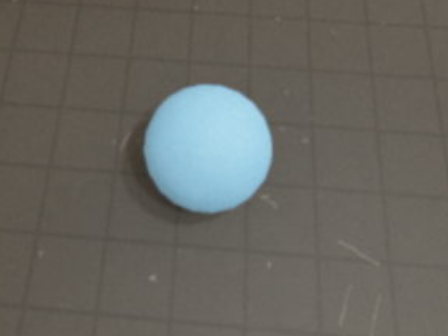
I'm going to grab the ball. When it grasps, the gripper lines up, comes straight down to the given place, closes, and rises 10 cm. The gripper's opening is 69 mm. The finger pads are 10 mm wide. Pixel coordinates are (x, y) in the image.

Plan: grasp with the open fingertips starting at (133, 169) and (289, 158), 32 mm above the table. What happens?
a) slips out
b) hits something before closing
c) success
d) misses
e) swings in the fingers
c
